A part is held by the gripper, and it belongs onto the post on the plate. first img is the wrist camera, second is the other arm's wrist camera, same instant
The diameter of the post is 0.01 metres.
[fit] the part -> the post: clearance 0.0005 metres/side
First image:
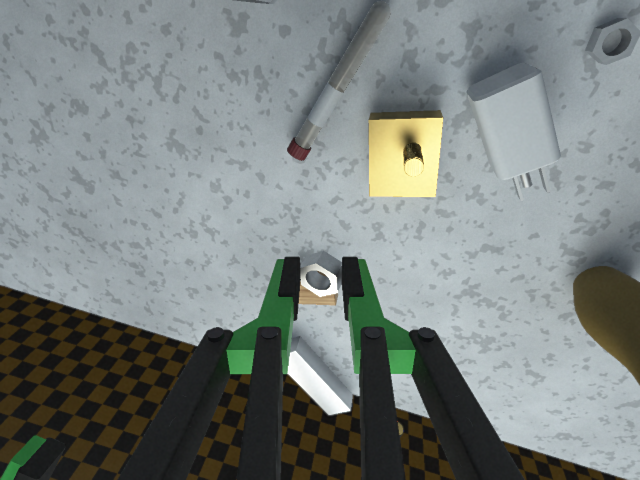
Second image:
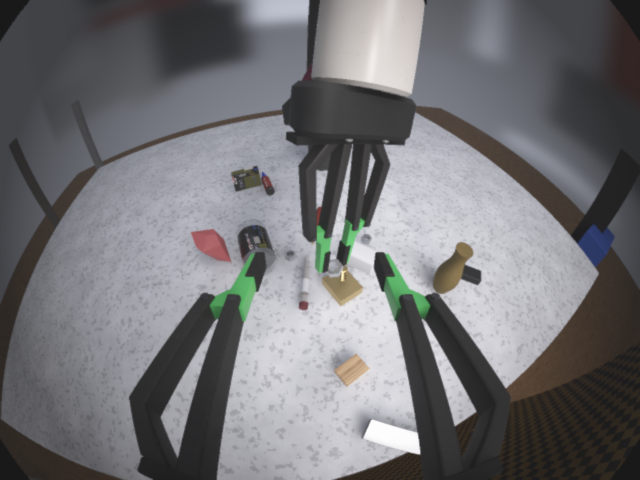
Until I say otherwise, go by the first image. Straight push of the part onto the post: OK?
Not yet. Swing the part's rear end 10 degrees right and 6 degrees toward the camera, pivoting on its leading end. Shift the part 33.4 mm right and 27.8 mm toward the camera. Then push it straight on.
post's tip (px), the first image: [413, 167]
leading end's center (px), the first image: [325, 267]
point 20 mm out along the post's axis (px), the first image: [415, 184]
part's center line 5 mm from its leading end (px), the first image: [321, 274]
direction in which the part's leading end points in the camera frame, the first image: [0.36, -0.59, 0.73]
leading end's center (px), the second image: [334, 270]
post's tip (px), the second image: [344, 268]
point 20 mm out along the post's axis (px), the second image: [345, 258]
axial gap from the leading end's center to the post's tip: 51.7 mm
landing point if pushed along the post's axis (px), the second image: [332, 294]
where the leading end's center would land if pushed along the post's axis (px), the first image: [341, 209]
